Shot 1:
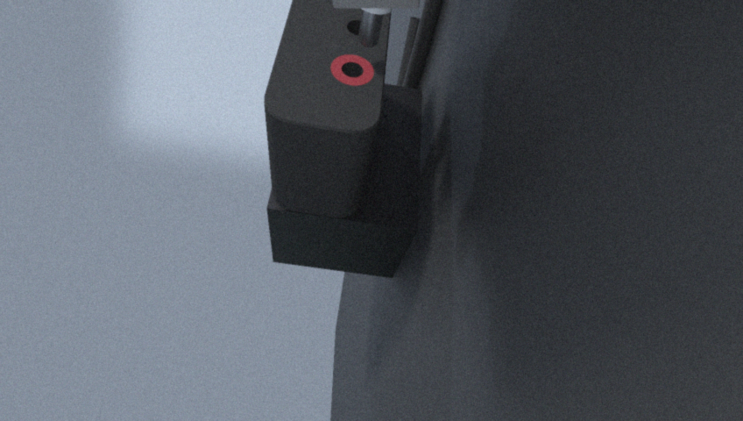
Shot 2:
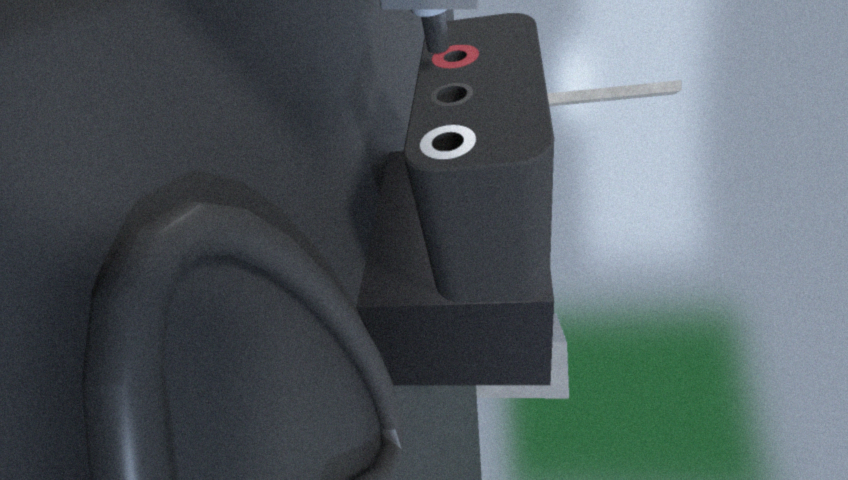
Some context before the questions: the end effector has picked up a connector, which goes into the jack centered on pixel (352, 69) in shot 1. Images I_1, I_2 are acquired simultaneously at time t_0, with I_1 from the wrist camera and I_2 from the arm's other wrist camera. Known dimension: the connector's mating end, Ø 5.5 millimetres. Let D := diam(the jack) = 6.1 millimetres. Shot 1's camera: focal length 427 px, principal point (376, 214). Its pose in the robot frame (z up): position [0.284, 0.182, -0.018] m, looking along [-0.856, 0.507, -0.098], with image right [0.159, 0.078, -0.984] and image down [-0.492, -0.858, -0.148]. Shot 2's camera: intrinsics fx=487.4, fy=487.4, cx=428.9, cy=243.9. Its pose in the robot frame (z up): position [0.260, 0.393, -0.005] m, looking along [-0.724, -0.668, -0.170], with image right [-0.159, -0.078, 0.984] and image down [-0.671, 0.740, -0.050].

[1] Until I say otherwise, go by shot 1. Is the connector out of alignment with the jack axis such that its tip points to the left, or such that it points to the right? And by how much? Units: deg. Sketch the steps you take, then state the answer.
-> Tip at (367, 43)
10 mm back along its center line: (373, 7)
If it were straight, that would be at (373, 10)
The difference has a component of 0.1 px to the right
At about 3.97 px/mm, that's 0.1 / 3.97 = 0.0 mm
Its rear end leans asin(0.0 / 10) = 0° that way
Final answer: 0°
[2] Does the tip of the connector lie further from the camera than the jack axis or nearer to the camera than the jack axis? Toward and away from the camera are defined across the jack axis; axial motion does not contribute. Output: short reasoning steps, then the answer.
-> Shot 1: tip at (367, 43), jack at (352, 69)
Shot 2: tip at (439, 49), jack at (455, 56)
Let g be the gap along the axis, d the offset away from shot 1's camera, and s the offset to the right in shot 1
s ≈ 3.0 mm
In shot 1 it looks 7.5 mm out along the axis: 0.75 g + 0.66 d - 0.01 s = 7.5
In shot 2 it looks 2.0 mm out along the axis: 0.9 g - 0.44 d + 0.05 s = 2.0
Solving: g = 4.9 mm, d = 5.8 mm
Final answer: further
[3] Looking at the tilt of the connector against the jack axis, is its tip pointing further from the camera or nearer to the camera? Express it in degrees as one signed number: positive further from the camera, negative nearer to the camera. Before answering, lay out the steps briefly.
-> If it were straight, the connector would be seen about 52° from end-on
It's seen about 58° from end-on
Its rear end leans 58 - 52 = 6° further from the camera, so its tip points nearer to the camera
Final answer: -6
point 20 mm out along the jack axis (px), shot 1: (361, 3)
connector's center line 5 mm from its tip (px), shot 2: (435, 30)
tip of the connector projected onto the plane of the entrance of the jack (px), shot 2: (441, 69)
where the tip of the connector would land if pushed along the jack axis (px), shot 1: (365, 57)
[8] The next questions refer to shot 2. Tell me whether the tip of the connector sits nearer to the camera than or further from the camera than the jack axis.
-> nearer
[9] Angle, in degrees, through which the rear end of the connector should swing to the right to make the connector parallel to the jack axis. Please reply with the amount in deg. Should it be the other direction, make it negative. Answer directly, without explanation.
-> 1
